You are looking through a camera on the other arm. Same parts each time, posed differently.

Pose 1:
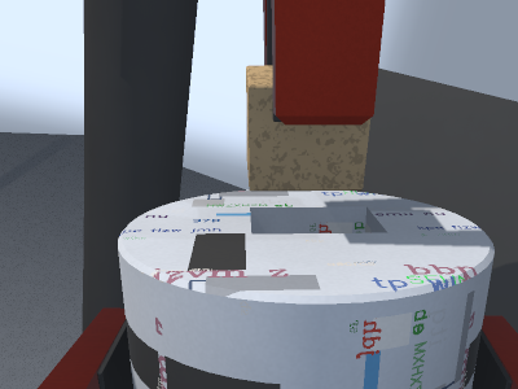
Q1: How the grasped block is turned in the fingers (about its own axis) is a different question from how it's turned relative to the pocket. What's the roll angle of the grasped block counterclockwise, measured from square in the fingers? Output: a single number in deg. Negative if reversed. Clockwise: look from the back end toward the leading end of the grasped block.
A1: 0
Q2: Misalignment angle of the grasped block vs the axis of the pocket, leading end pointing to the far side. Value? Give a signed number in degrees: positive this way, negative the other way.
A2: 10
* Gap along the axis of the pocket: 9.1 mm

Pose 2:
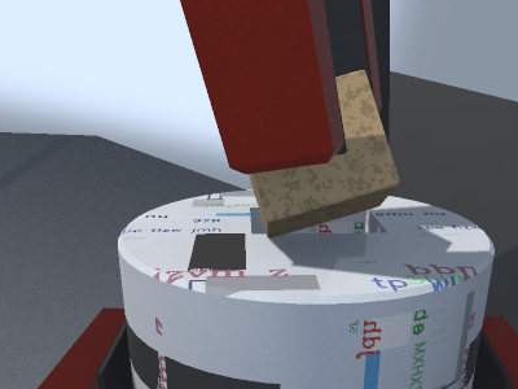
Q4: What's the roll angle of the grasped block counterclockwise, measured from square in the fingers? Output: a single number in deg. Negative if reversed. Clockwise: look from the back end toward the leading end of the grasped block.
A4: 31
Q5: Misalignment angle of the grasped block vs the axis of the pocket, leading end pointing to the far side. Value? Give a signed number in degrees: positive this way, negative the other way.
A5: -26
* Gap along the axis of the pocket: 6.7 mm

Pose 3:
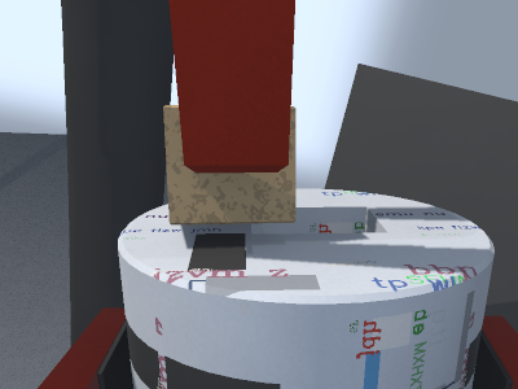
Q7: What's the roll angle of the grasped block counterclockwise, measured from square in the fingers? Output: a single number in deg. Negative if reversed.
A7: 4
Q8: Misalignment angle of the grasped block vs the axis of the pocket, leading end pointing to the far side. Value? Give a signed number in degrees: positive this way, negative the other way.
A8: -9
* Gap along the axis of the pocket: 3.1 mm

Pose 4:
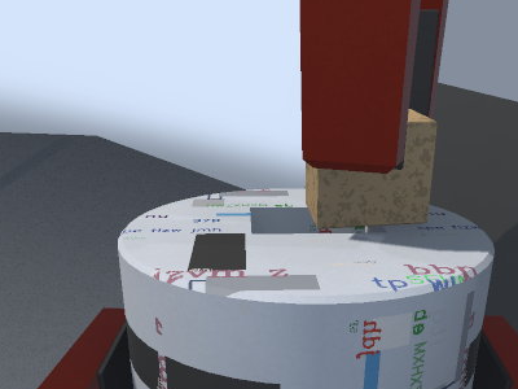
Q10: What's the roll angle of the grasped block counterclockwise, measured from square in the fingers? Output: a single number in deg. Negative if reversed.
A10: 28
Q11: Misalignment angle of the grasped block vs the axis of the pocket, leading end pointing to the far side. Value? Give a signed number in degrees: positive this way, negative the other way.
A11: 3
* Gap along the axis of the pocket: 1.0 mm

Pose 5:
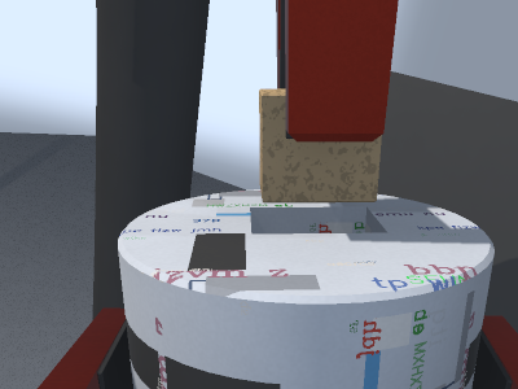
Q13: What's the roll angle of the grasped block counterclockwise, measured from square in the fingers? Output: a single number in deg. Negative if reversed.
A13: 0
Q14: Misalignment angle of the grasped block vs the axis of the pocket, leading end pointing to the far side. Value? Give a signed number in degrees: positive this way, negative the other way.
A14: 0
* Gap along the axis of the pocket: 5.7 mm

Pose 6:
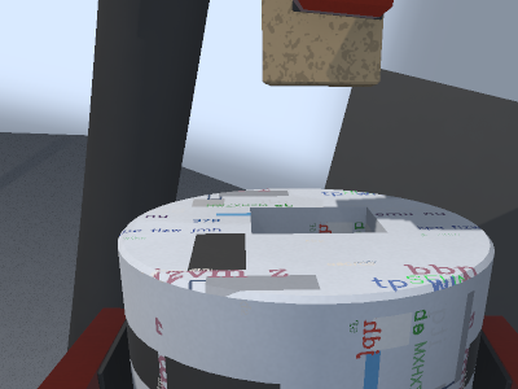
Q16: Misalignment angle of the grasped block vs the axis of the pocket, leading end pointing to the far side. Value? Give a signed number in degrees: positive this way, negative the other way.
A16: -5
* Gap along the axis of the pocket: 27.3 mm

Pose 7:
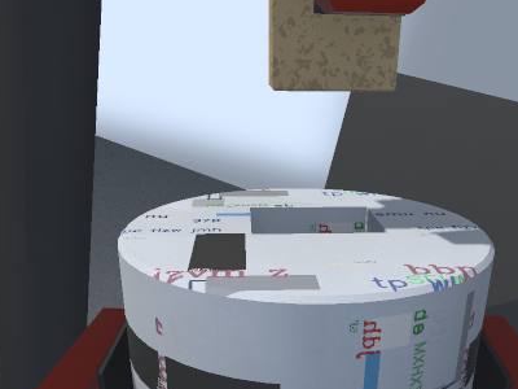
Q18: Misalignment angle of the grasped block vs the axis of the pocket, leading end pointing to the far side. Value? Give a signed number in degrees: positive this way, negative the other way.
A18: 0
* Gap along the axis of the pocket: 27.0 mm

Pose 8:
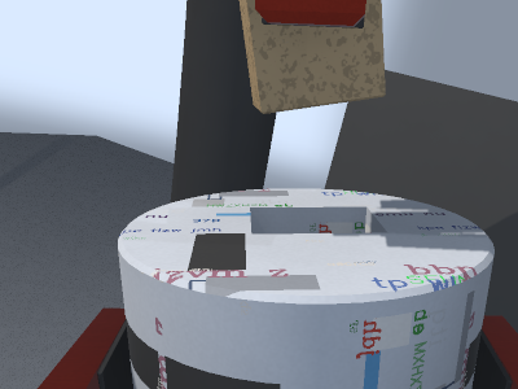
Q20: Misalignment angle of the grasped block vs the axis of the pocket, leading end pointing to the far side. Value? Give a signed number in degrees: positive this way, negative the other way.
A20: 1
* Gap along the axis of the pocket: 24.7 mm
